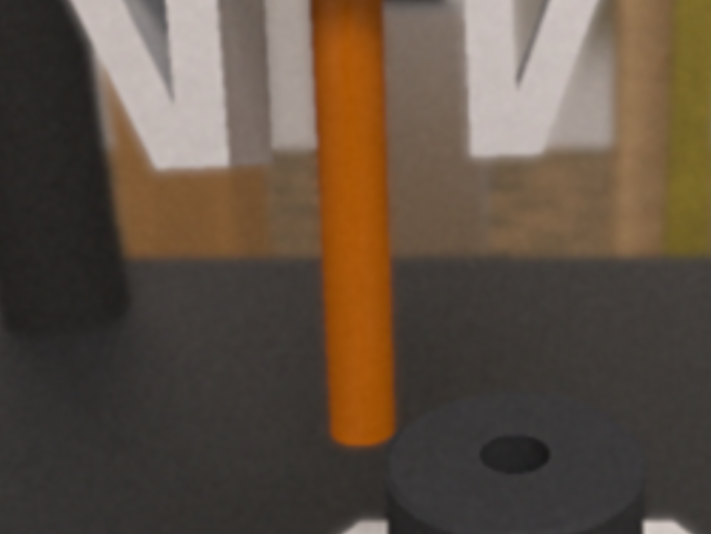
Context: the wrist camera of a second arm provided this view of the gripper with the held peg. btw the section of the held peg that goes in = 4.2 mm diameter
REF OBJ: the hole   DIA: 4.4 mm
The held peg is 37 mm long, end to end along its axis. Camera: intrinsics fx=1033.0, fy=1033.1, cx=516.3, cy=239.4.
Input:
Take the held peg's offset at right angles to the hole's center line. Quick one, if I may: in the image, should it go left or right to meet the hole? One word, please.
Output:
right
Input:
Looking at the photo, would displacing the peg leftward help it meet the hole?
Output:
No
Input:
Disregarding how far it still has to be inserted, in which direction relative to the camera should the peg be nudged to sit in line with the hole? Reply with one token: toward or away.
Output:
toward
